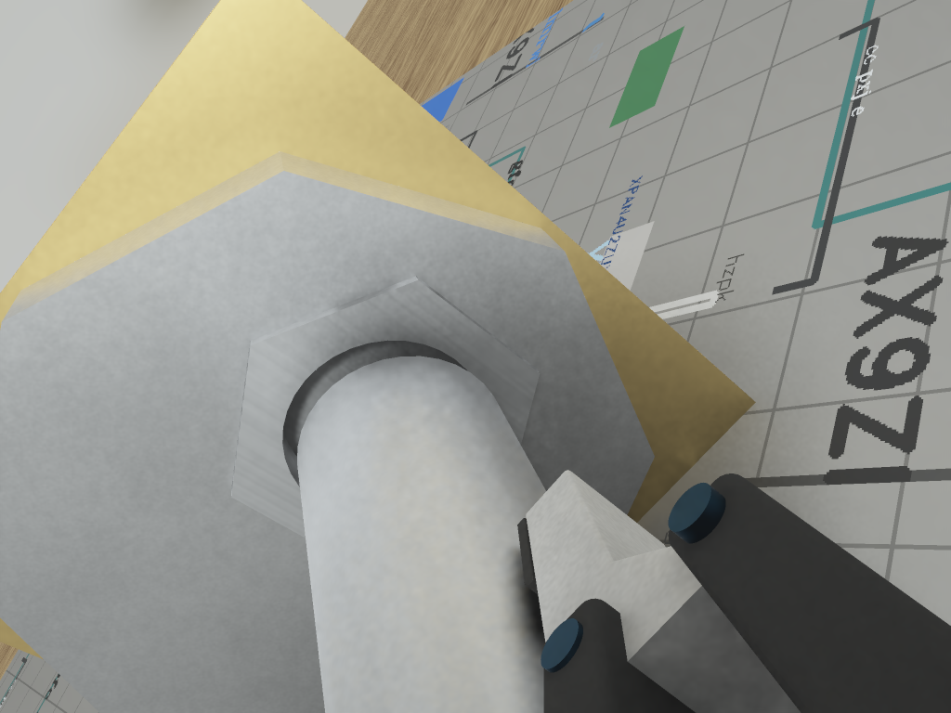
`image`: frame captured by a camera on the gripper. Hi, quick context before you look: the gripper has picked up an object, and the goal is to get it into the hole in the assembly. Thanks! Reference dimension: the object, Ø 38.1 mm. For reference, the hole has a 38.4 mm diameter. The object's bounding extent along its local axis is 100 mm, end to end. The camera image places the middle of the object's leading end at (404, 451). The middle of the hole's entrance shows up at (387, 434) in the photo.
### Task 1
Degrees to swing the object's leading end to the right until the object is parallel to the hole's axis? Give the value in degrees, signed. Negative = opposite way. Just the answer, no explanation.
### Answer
0

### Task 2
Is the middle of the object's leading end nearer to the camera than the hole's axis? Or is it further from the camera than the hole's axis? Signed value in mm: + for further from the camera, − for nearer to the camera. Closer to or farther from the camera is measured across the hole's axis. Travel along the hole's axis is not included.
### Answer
+1
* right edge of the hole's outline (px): (484, 403)
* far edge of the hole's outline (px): (412, 514)
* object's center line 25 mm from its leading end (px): (430, 534)
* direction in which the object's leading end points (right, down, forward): [-0.23, -0.42, 0.88]
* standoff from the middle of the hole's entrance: 6 mm
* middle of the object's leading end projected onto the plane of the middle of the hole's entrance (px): (398, 433)
